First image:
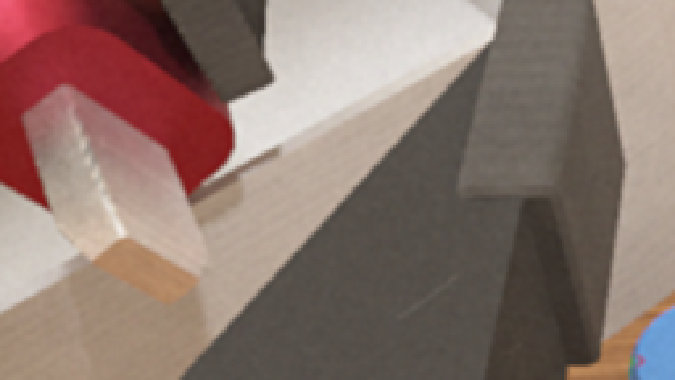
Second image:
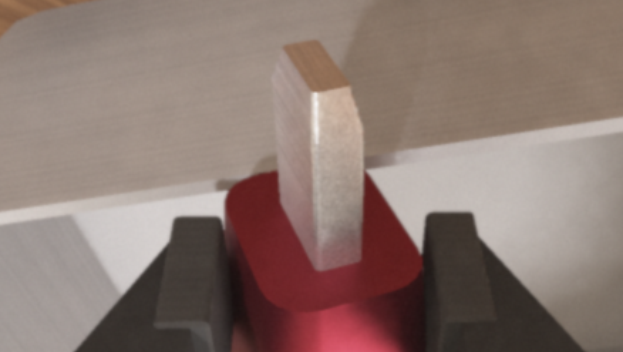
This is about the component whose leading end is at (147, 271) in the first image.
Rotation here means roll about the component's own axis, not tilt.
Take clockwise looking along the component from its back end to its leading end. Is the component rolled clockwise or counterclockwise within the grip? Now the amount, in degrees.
19° clockwise

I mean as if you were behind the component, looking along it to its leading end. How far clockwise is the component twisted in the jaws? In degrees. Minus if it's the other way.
19

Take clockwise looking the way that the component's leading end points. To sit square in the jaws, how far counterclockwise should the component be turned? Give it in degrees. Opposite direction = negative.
19
